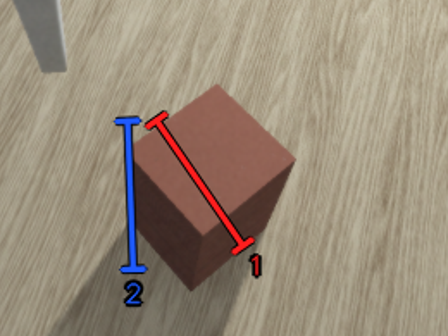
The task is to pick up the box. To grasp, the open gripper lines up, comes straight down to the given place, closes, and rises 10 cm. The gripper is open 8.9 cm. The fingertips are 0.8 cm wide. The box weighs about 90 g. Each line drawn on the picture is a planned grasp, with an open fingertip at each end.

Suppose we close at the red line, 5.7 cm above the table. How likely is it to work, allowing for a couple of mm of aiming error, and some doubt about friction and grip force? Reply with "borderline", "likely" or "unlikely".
likely
